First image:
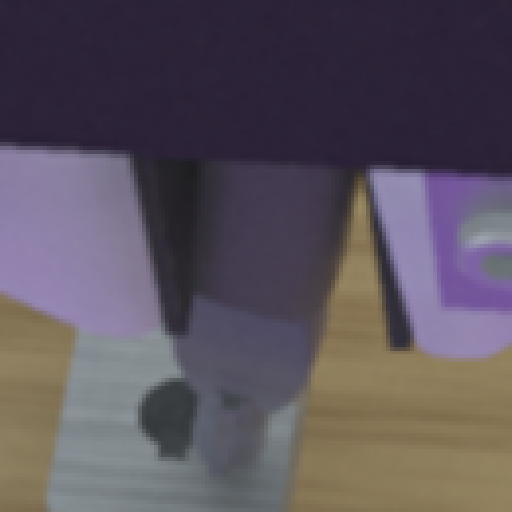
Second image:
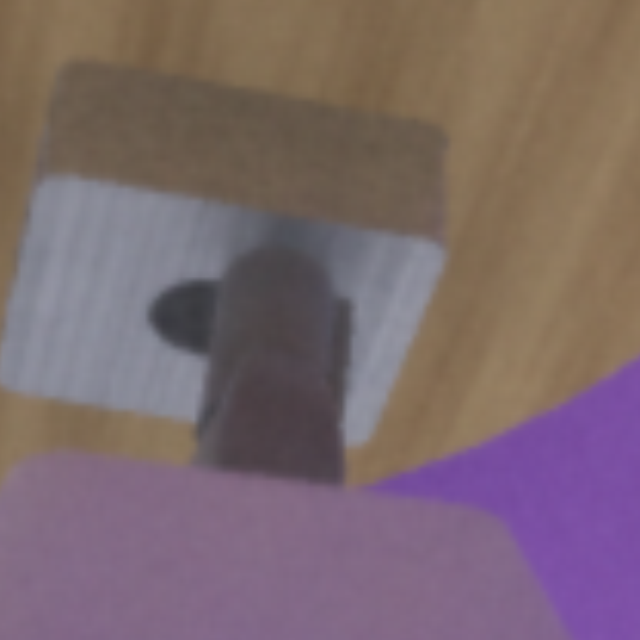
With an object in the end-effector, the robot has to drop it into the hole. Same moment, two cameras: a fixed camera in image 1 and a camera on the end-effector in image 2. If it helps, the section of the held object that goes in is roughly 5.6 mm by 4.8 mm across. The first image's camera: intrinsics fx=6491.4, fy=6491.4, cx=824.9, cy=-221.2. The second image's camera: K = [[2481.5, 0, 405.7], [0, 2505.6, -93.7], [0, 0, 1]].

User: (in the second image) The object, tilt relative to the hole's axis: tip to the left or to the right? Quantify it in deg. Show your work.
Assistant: Tip at (278, 286)
10 mm back along its center line: (251, 474)
If it were straight, that would be at (262, 500)
The difference has a component of 13.2 px to the left
At about 26.37 px/mm, that's 13.2 / 26.37 = 0.5 mm
Its tail end leans asin(0.5 / 10) = 3° that way, so its tip points to the right
Answer: Right, 3 deg

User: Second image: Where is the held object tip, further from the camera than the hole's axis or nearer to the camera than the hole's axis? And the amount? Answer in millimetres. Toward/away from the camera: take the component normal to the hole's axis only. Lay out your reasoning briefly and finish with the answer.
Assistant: The second image: tip at (278, 286), hole at (212, 319)
The first image: tip at (228, 441), hole at (178, 413)
Let g be the gap along the axis, d the offset away from the second image's camera, and s the offset to the right in the second image
s ≈ 2.6 mm
In the second image it looks -1.5 mm out along the axis: 0.81 g + 0.59 d - 0.01 s = -1.5
In the first image it looks 3.1 mm across the axis (right is positive): -1.0 d - 0.08 s = 3.1
Solving: g = 0.6 mm, d = -3.3 mm
Answer: Nearer, 3.3 mm

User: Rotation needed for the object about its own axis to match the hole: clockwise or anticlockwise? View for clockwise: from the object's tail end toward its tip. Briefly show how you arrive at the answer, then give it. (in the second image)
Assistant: Across its tip, its midline runs from (215, 264) to (341, 308)
Matched to the hole, that would run from (212, 271) to (344, 301)
So it's rolled about 8° clockwise
Answer: Anticlockwise

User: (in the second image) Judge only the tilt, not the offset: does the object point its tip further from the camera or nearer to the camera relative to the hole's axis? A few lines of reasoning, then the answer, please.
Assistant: If it were straight, the object would be seen about 53° from end-on
It's seen about 45° from end-on
Its tail end leans 53 - 45 = 8° nearer to the camera, so its tip points further from the camera
Answer: Further
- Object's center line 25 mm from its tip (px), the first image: (271, 217)
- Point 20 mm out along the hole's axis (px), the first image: (162, 248)
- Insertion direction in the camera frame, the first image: [-0.03, 0.60, 0.80]
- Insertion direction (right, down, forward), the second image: [0.03, -0.70, 0.71]
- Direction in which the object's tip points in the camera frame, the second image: [0.06, -0.58, 0.81]
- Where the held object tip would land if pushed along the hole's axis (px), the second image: (279, 276)
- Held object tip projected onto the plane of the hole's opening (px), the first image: (229, 445)

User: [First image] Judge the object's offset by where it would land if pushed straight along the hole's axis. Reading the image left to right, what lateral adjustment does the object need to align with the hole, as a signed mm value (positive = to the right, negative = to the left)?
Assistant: -3.1 mm

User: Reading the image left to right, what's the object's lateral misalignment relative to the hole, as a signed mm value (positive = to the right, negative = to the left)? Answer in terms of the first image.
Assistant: +3.1 mm
